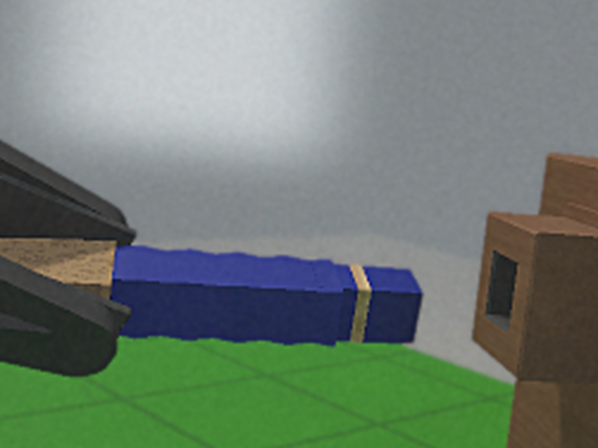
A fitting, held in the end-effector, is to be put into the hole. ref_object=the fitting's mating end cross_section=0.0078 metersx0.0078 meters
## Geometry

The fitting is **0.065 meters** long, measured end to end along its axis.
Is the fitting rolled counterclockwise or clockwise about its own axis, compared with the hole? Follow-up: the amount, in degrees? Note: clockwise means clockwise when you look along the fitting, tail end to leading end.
Clockwise, 14°

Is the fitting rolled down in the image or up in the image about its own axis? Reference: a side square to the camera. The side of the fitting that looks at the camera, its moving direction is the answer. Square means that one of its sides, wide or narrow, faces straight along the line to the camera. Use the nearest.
Down

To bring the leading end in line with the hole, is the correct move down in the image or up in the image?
Up

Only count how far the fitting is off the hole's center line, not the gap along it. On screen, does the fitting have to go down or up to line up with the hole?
Up

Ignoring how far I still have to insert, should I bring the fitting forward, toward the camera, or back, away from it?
I should bring it forward.

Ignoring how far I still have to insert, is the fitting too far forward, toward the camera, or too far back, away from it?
It's too far back.

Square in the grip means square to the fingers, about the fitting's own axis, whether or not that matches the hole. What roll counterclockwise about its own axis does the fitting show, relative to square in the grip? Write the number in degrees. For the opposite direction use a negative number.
+15

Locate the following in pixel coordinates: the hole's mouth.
(500,290)

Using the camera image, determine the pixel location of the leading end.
(413,306)

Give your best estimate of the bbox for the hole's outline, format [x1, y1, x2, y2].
[486, 253, 516, 330]

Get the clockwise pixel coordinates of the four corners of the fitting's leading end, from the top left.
(411,268), (424,293), (414,344), (402,318)

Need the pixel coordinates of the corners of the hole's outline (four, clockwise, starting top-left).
(494,253), (516,265), (507,330), (486,314)

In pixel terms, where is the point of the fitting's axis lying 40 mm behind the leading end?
(107,289)

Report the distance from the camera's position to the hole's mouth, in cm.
12.9 cm

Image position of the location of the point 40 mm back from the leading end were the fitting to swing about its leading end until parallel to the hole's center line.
(107,289)

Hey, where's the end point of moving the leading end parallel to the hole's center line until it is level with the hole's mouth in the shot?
(480,310)

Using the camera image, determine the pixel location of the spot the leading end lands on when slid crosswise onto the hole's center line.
(430,286)
